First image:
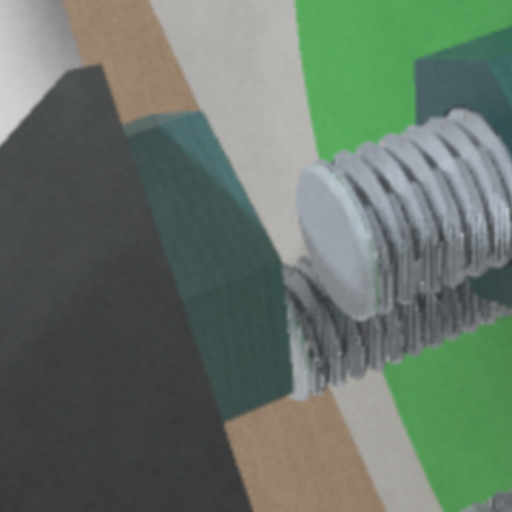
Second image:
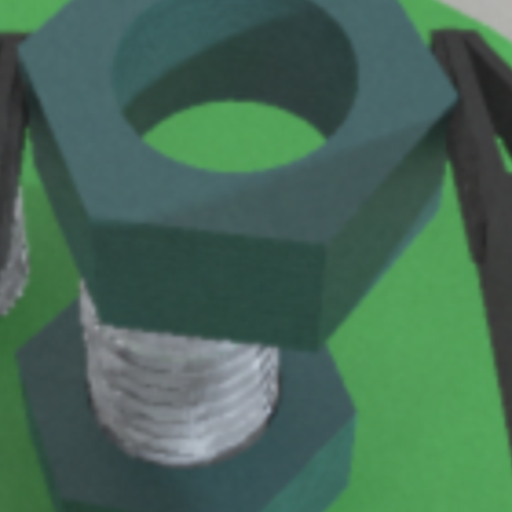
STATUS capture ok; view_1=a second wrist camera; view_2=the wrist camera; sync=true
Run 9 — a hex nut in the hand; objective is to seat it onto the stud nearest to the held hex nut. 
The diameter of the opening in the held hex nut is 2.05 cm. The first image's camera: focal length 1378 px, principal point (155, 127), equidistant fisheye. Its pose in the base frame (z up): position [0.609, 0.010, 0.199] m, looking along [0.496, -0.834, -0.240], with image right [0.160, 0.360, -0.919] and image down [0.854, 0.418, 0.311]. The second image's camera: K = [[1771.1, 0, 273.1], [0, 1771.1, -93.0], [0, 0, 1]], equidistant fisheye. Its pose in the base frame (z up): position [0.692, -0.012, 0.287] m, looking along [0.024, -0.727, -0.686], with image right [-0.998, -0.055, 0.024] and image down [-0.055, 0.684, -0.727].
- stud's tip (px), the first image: (330, 245)
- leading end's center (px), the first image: (221, 247)
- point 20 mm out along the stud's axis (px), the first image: (172, 304)
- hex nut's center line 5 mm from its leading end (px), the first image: (181, 263)
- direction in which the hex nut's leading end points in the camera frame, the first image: [0.91, -0.33, 0.27]
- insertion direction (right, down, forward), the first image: [0.92, -0.31, 0.24]
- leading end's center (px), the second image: (234, 190)
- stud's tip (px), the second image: (180, 271)
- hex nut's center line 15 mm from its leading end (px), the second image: (235, 86)
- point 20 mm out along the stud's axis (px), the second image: (176, 140)
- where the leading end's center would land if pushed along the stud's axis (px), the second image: (233, 273)
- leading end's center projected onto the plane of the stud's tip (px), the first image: (326, 208)
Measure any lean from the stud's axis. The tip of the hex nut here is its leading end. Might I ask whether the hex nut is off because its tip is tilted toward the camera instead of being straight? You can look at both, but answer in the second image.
No
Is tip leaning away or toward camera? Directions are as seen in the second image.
away
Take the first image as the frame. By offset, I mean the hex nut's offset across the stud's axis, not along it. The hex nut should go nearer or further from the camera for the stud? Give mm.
Further, 3.0 mm.
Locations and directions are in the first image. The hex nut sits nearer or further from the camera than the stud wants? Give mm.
Nearer, 3.0 mm.
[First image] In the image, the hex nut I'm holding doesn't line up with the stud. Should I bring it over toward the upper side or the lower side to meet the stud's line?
lower
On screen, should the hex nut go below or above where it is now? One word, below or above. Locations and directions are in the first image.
below
